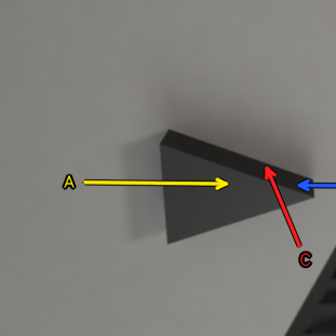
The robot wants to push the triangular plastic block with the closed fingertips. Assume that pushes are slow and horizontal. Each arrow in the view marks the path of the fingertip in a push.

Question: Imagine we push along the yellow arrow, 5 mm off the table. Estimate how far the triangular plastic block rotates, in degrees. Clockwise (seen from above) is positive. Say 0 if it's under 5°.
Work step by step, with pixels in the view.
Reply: The push goes from (85, 182) to (225, 183).
In the view, it goes mostly right.
The center of mass is at (216, 187). Projected to the push's height, it's at (217, 183).
The push's line passes through the center of mass.
Pushing right, through the center of mass, slides it with almost no turn.
Answer: 0
